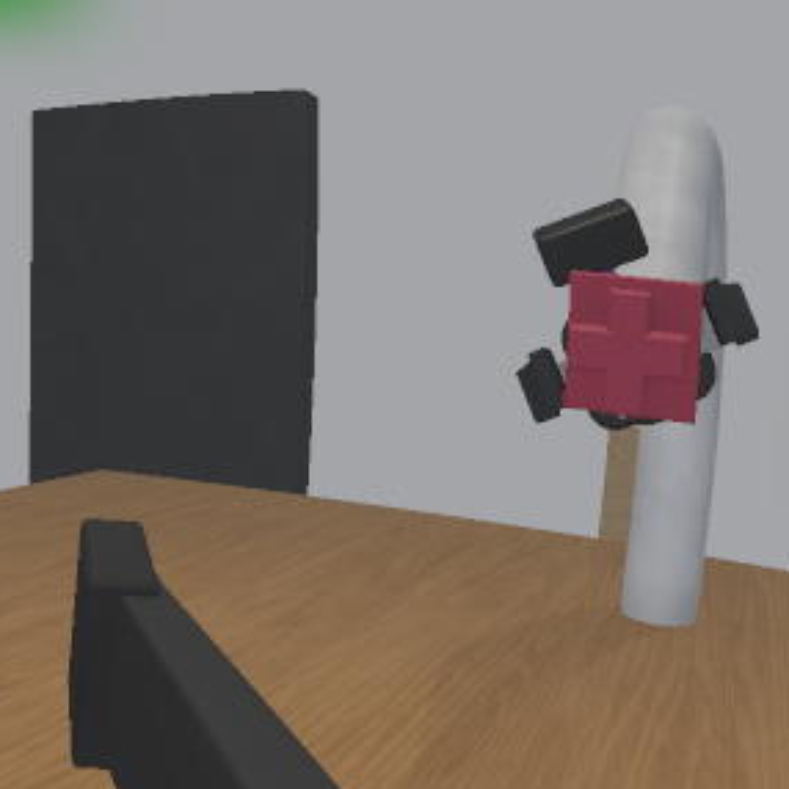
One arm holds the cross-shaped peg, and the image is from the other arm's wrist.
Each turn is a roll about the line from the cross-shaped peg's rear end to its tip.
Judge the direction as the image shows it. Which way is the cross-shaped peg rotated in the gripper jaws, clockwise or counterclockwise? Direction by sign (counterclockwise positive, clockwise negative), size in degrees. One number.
-26

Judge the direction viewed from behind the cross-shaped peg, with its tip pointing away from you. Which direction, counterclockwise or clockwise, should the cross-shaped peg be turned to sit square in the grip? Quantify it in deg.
clockwise, 26°
